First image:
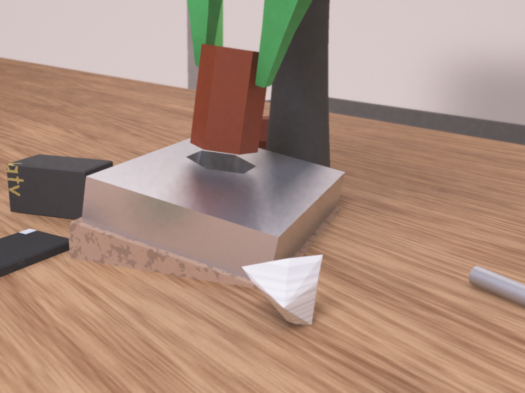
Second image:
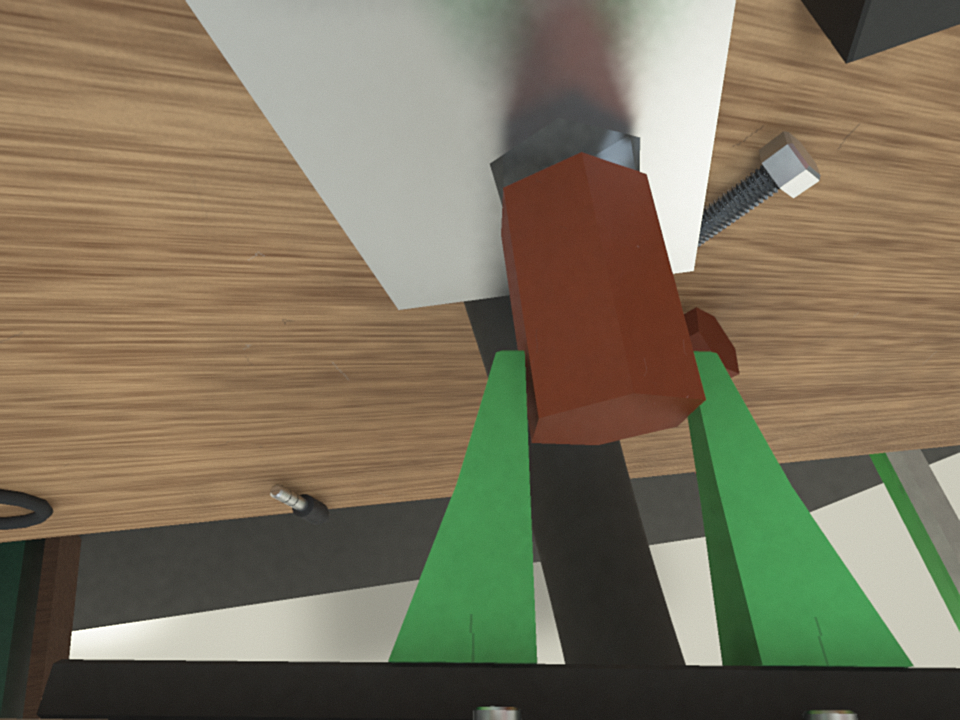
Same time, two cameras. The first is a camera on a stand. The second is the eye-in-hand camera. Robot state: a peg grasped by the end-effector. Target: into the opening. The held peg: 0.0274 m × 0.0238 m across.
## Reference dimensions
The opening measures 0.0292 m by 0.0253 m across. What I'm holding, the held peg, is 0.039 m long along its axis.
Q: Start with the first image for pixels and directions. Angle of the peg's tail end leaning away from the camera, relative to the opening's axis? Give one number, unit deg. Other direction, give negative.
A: +6
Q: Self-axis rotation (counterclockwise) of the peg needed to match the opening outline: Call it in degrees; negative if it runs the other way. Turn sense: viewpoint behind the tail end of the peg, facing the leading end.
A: +12
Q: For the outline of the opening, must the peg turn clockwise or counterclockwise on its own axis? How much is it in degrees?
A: Counterclockwise, 12°
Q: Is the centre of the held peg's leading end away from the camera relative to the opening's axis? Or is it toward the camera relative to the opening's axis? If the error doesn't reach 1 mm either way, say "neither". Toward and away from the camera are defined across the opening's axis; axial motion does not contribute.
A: neither
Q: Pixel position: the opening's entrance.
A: (221, 161)
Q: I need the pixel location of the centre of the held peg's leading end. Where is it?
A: (223, 147)
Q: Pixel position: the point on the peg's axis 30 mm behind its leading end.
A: (233, 72)
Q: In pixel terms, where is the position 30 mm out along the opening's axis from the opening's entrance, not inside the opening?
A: (234, 89)
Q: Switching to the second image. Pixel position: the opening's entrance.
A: (567, 180)
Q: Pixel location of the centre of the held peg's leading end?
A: (569, 206)
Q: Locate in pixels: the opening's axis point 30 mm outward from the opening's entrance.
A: (582, 328)
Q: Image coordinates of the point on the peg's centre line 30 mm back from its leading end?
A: (602, 366)
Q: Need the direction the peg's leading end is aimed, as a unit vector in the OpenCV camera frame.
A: [-0.11, -0.92, 0.37]
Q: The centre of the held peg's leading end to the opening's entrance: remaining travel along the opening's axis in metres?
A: 0.0060 m
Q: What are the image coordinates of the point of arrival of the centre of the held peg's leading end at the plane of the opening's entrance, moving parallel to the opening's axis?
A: (567, 179)
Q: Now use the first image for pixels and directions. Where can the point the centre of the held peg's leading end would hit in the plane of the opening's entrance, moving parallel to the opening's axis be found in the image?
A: (221, 161)
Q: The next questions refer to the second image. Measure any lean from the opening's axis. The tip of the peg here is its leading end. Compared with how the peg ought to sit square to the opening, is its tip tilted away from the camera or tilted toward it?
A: Toward it
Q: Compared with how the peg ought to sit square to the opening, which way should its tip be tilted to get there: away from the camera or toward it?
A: Away from the camera
